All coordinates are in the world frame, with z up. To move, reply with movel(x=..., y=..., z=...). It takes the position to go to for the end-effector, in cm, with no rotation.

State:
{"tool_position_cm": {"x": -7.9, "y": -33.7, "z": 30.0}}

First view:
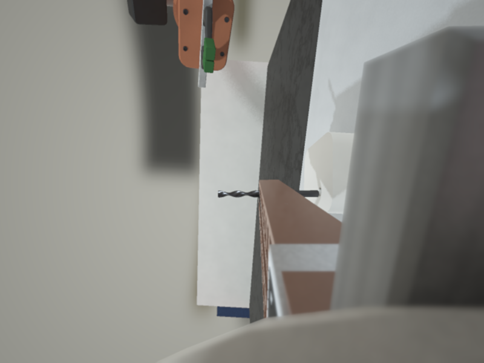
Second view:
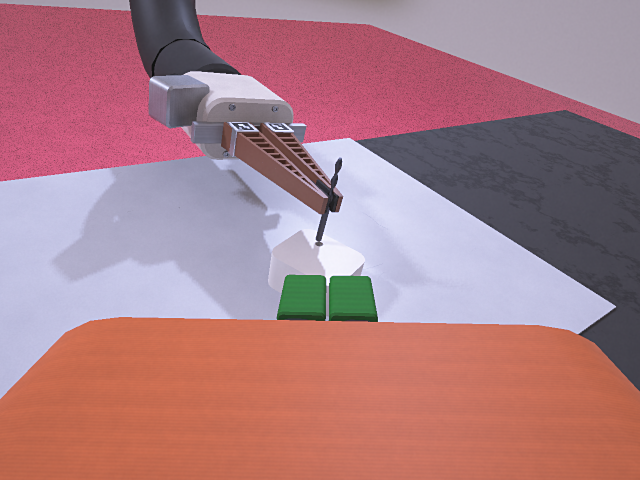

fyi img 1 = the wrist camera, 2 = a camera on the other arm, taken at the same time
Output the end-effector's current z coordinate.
30.0 cm
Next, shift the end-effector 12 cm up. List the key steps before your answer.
Now at {"x": -7.9, "y": -33.7, "z": 30.0}
Move by {"x": 0.0, "y": 0.0, "z": 12.0}
x: -7.9 + 0.0 = -7.9
y: -33.7 + 0.0 = -33.7
z: 30.0 + 12.0 = 42.0
Final answer: movel(x=-7.9, y=-33.7, z=42.0)
